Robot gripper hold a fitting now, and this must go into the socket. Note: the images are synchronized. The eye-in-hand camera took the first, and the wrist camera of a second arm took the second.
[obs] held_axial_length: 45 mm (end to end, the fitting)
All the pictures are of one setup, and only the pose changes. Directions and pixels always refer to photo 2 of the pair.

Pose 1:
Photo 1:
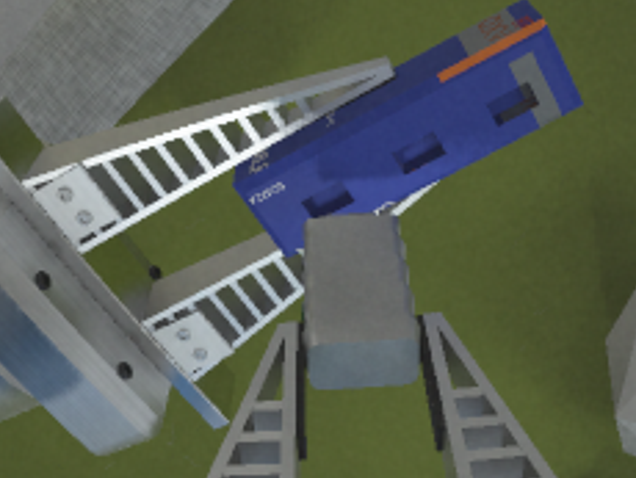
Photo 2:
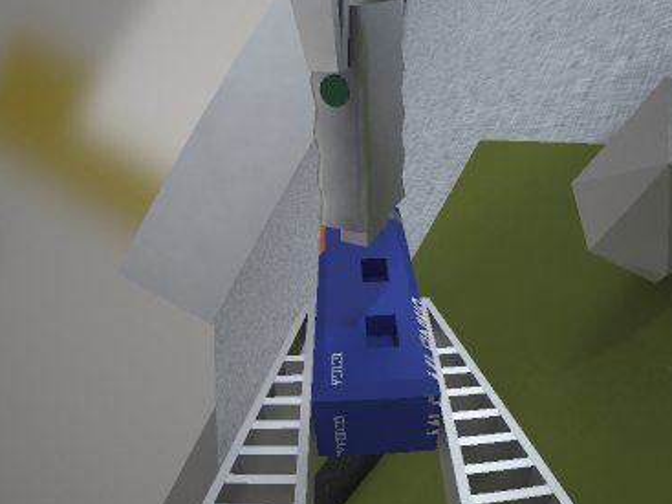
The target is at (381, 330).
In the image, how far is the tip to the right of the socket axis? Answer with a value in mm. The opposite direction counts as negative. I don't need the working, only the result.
-3.0
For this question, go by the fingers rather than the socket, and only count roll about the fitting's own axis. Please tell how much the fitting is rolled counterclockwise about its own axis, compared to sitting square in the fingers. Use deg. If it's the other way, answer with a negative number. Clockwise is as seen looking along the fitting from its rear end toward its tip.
0
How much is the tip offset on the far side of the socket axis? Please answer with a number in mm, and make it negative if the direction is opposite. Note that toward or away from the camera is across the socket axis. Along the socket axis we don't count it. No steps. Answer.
6.3
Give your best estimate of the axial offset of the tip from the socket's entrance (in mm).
19.6

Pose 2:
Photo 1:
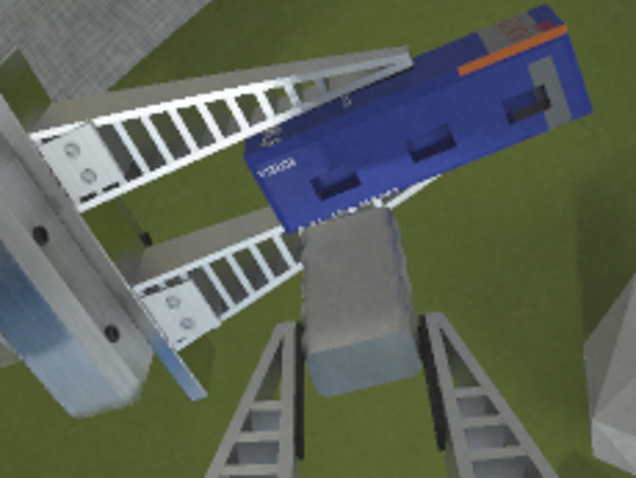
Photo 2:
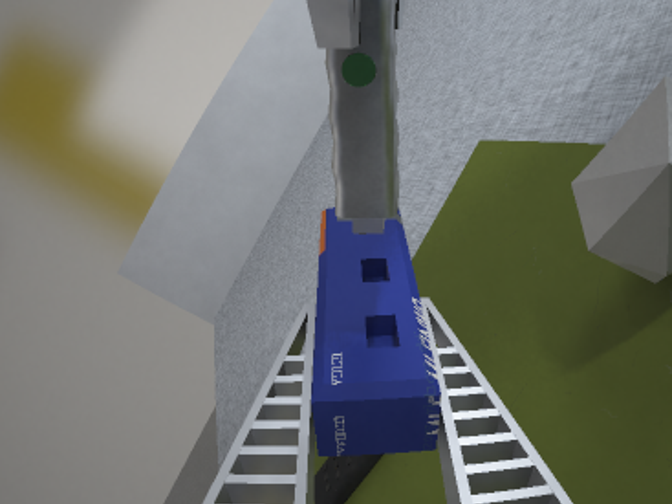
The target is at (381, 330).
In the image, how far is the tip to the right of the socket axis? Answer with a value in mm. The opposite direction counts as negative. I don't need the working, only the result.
-1.9
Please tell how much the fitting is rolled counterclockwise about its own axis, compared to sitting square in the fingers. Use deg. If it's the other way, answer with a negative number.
14
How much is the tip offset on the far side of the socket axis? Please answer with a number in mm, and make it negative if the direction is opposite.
3.2
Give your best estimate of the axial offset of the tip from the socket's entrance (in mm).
23.6

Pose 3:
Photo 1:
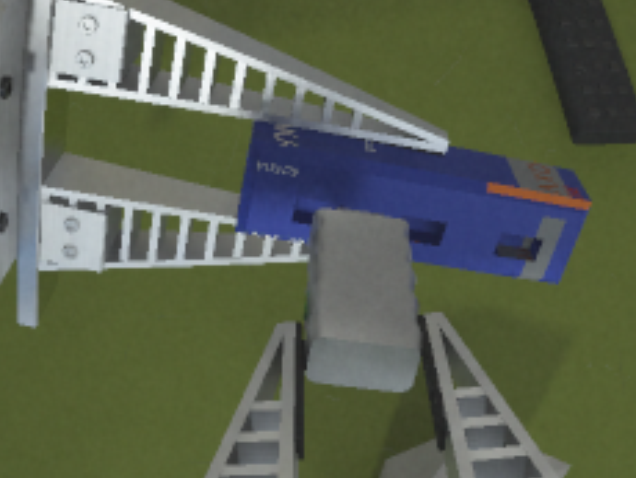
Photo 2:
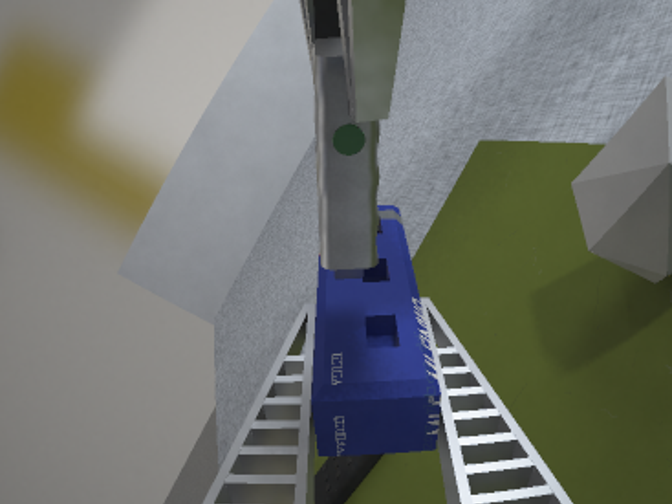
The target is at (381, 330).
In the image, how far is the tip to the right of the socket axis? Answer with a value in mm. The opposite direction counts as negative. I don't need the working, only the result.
-6.7
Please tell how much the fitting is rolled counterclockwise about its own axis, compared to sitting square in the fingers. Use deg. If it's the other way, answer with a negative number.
-12
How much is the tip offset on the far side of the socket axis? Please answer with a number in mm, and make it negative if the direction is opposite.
6.8
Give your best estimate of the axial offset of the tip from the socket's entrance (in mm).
11.9
